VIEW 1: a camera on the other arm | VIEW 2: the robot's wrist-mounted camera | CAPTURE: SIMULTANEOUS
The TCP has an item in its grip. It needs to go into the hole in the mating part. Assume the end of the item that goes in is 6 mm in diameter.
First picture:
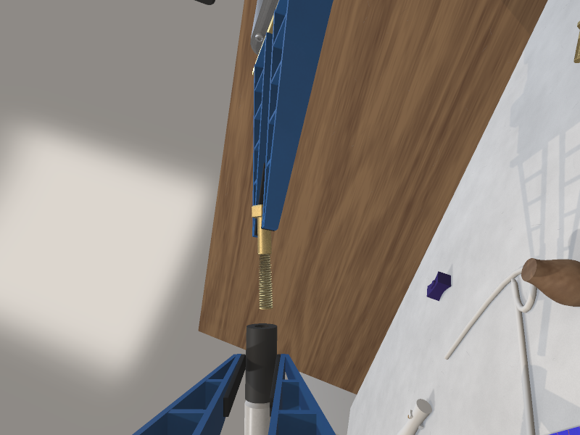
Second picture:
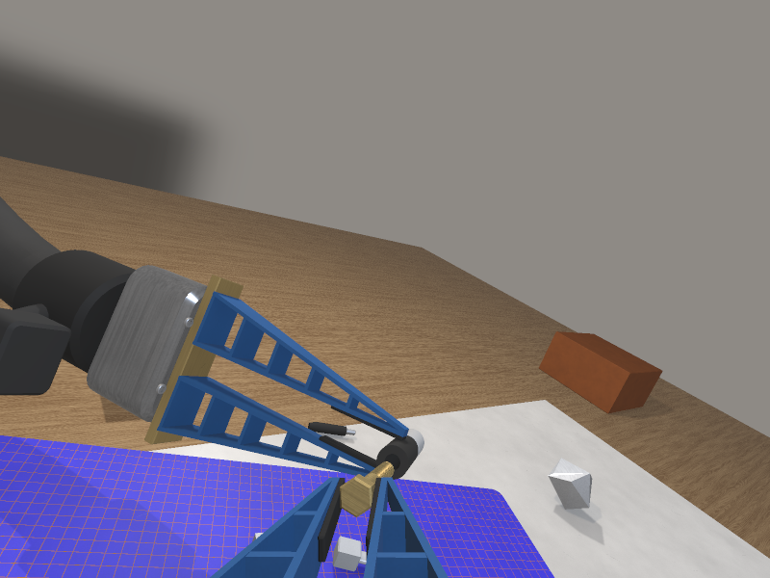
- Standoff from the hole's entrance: 7.1 mm
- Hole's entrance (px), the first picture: (261, 326)
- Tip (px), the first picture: (265, 308)
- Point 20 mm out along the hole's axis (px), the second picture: (381, 474)
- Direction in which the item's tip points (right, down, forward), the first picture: [0.03, 0.99, -0.12]
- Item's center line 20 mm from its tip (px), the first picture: (264, 260)
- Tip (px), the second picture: (386, 470)
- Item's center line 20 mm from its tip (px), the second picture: (374, 480)
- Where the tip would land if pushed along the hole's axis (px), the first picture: (265, 326)
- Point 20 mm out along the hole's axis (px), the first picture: (262, 277)
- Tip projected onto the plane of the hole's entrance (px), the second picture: (390, 465)

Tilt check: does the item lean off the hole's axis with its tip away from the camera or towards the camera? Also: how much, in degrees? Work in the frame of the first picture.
1 deg away
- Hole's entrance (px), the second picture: (392, 462)
